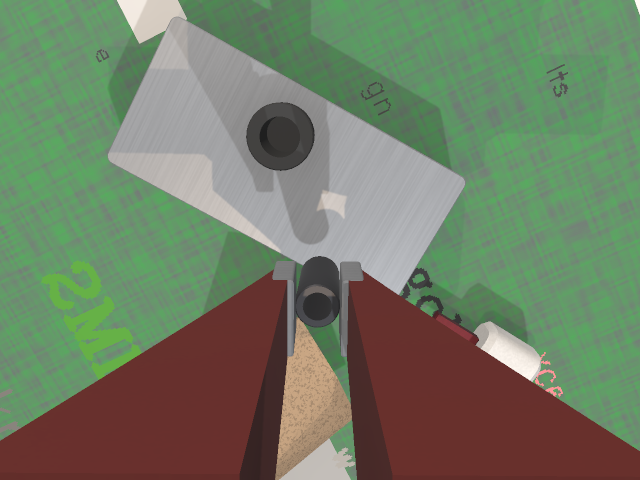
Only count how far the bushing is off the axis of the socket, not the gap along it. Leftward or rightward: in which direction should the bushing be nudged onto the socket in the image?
Leftward
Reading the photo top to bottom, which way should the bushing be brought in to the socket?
Toward the top
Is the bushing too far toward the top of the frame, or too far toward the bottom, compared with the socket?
Too far toward the bottom
